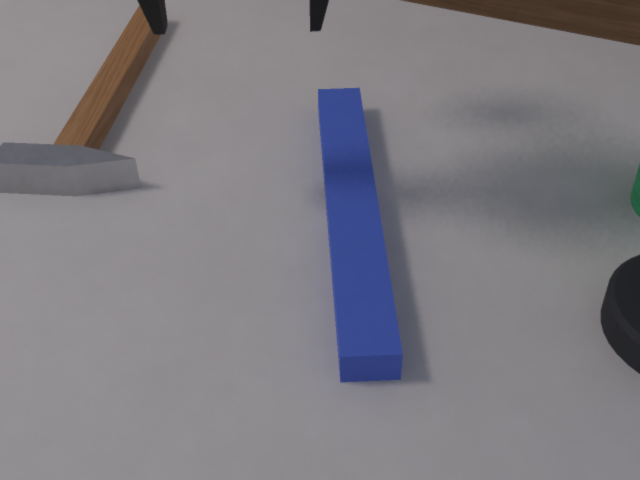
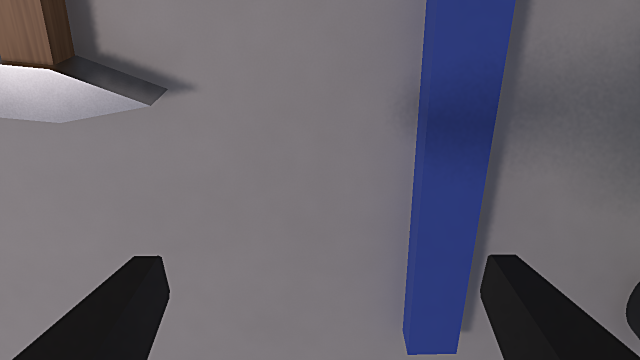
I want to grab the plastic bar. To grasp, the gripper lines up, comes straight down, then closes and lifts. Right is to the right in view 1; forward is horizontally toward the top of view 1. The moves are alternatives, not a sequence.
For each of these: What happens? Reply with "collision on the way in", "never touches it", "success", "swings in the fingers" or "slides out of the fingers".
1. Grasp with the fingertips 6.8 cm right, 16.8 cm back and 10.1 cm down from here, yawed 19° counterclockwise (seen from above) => never touches it
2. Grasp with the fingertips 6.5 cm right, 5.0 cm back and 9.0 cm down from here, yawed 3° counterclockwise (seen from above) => never touches it
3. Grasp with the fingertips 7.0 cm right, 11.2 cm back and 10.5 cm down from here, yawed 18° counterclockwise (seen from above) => swings in the fingers
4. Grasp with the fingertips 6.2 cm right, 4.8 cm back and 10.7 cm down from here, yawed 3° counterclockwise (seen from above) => success
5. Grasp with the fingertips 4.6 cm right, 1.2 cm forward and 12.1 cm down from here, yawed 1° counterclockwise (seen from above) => collision on the way in
